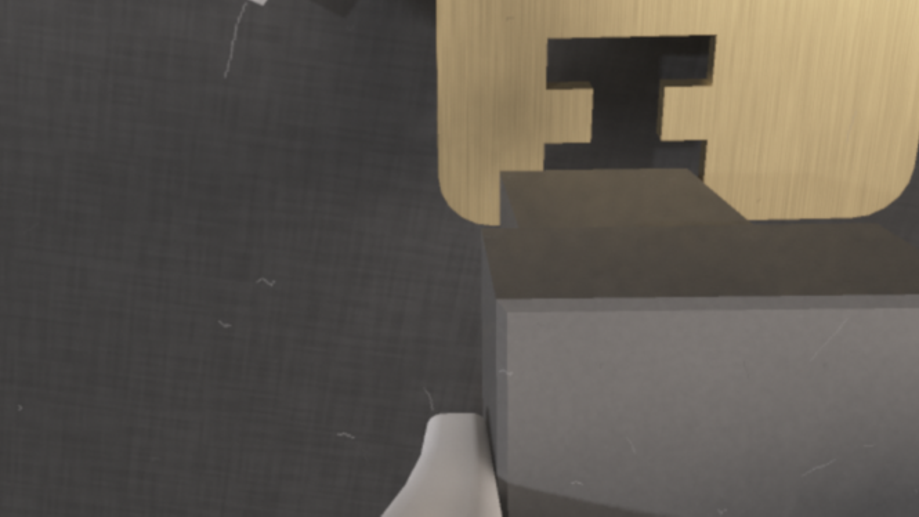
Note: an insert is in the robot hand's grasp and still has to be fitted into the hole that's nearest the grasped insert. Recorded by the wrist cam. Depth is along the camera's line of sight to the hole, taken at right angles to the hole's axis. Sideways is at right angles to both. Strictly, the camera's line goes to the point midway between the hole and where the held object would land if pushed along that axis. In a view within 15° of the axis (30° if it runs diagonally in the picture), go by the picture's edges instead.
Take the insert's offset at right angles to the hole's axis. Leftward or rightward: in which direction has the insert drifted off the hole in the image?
Leftward
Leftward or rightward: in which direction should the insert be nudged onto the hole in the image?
Rightward
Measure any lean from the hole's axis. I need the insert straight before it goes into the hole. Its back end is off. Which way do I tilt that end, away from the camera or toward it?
Away from the camera.
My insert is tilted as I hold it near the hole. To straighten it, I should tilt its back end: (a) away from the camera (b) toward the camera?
a
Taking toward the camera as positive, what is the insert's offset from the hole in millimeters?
-5.0 mm
